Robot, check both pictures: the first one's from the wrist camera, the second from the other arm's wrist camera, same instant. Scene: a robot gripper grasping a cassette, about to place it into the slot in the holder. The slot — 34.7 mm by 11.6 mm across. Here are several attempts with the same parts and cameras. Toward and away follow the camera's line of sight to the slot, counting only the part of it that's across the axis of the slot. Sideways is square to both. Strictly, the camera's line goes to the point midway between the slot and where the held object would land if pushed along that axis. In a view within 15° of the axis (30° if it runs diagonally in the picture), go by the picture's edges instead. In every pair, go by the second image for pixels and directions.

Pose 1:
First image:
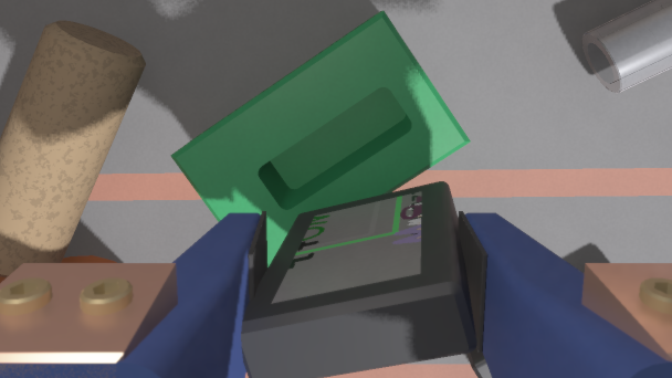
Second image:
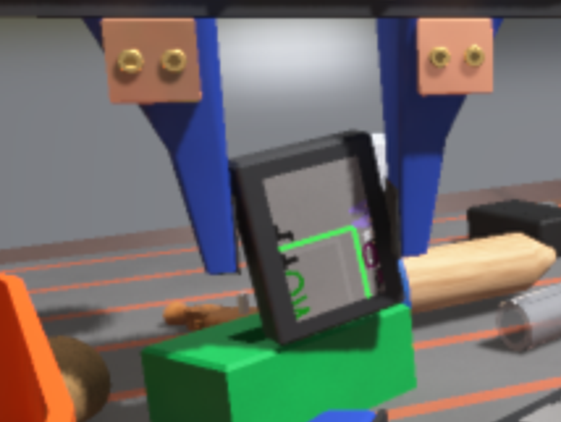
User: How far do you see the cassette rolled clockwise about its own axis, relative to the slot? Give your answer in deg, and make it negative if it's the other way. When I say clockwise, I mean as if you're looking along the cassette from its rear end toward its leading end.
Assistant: 17.9
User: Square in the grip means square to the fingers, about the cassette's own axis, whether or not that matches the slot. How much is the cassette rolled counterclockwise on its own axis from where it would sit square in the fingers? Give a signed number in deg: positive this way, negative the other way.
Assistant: 16.6
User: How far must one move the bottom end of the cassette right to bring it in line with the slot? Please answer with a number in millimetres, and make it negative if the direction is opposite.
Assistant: -10.2
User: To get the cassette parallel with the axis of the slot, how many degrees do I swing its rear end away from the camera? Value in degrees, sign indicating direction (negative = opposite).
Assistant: 3.0
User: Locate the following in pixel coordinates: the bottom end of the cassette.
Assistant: (338, 320)
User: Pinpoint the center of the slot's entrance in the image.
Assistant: (296, 322)

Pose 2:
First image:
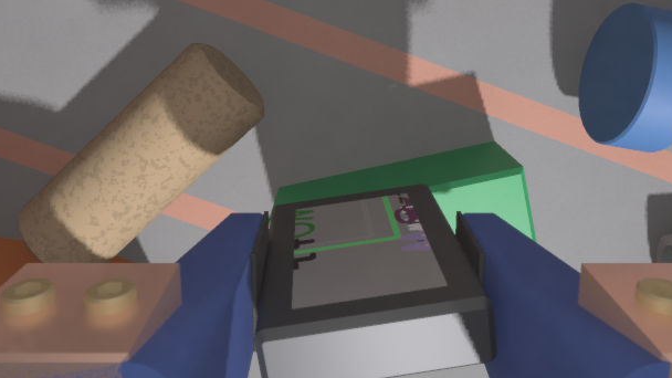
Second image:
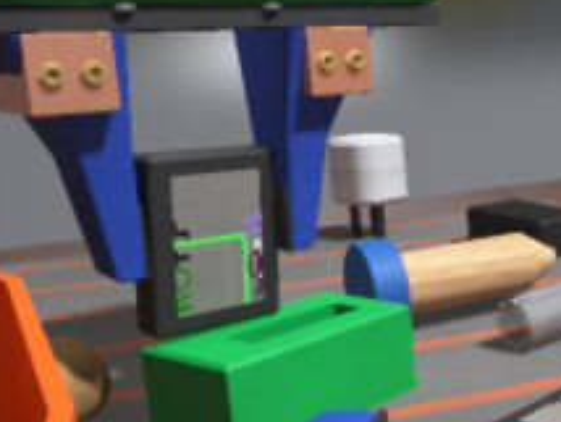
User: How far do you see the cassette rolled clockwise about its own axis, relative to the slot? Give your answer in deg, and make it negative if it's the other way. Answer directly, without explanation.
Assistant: 4.9
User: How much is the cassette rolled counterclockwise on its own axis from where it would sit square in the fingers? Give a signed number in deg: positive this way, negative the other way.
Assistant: 7.7
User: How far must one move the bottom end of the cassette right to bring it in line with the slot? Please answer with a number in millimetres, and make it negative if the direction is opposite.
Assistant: 20.2
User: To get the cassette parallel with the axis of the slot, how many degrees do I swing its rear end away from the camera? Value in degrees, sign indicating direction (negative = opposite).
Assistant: 1.9
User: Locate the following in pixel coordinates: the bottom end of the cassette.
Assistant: (211, 322)
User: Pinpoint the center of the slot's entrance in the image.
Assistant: (296, 322)

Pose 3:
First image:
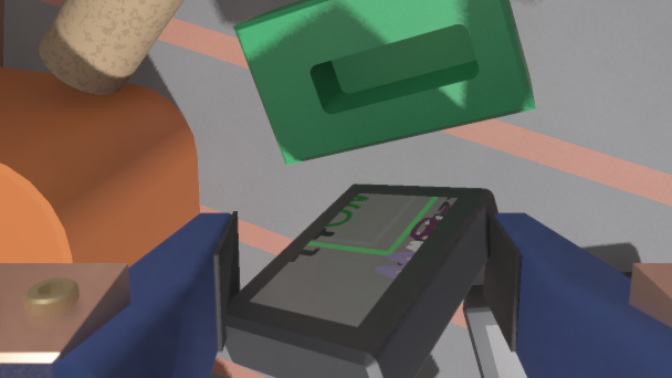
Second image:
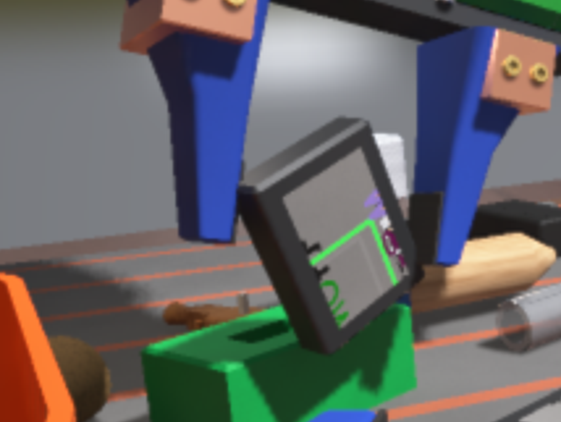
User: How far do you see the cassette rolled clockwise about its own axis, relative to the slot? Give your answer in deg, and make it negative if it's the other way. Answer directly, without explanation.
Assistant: 2.5
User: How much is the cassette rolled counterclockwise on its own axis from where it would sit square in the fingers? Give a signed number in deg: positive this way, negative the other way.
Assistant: 21.7
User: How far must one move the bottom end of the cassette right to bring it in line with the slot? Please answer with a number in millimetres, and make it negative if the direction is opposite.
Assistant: -17.2
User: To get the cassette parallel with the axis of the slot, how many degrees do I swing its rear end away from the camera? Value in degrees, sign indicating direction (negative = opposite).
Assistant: 15.3
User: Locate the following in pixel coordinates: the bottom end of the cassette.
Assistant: (367, 313)
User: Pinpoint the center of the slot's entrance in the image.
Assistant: (296, 322)

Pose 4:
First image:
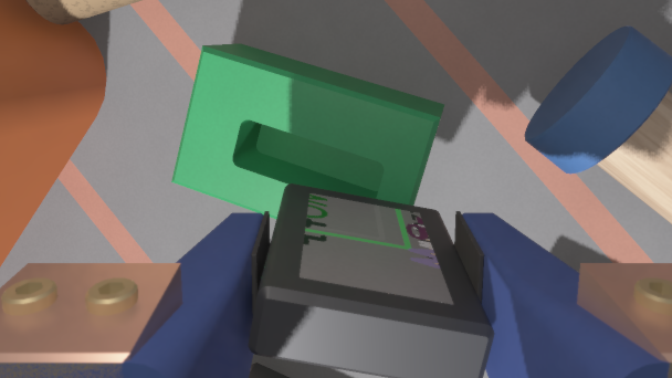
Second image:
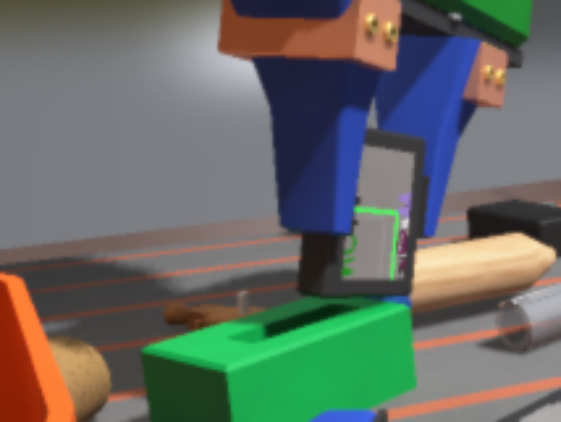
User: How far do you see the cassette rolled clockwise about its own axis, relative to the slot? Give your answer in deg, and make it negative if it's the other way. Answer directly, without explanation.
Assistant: -4.1
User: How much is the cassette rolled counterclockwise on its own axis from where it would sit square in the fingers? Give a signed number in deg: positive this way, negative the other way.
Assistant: -10.9
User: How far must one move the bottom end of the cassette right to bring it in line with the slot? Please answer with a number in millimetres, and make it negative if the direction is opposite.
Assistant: -15.9
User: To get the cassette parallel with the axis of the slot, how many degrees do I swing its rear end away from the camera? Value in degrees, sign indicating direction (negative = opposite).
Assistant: -8.1
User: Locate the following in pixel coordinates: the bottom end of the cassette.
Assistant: (356, 295)
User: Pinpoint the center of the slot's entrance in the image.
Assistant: (296, 322)

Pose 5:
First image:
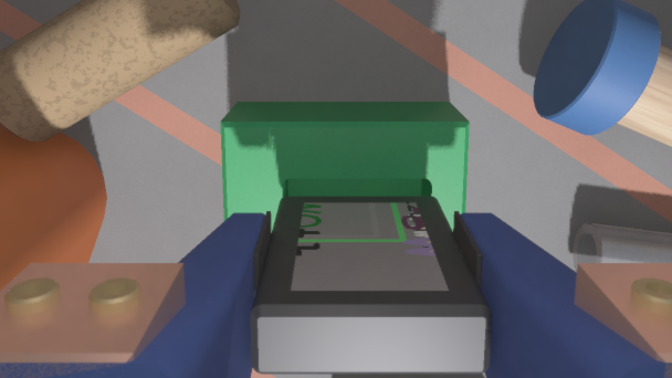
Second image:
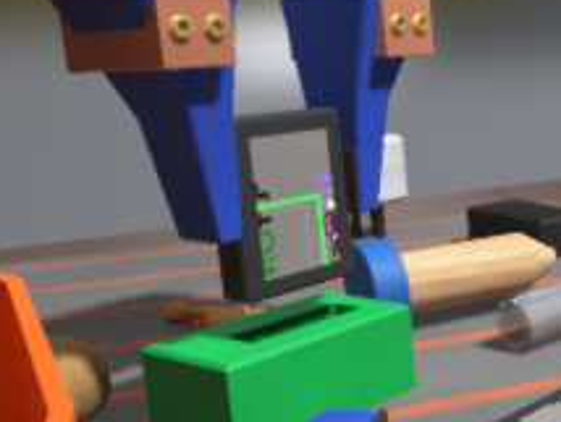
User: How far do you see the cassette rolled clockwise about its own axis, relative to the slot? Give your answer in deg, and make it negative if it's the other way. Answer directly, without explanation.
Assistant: 0.0
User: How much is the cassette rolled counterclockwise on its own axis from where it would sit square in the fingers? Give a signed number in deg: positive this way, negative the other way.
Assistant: 0.0
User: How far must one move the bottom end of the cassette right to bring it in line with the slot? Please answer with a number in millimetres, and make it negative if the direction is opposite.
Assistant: 0.0
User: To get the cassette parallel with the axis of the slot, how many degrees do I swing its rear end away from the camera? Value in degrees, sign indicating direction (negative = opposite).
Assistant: 0.0
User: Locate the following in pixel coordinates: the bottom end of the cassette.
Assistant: (292, 287)
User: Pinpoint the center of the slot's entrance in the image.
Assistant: (296, 322)
